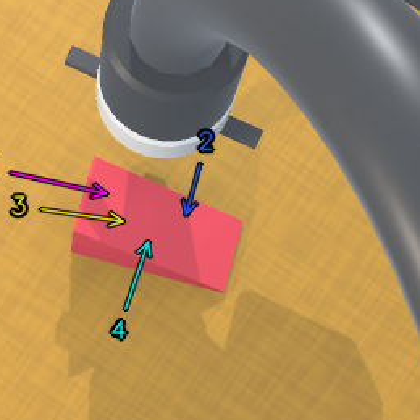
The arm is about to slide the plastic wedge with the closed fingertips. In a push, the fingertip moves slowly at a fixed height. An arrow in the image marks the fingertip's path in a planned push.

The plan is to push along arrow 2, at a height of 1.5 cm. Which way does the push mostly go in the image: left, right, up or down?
down

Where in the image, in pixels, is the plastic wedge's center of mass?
[136, 223]

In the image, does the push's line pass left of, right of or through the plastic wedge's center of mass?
Right of it

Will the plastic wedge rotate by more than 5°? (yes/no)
yes
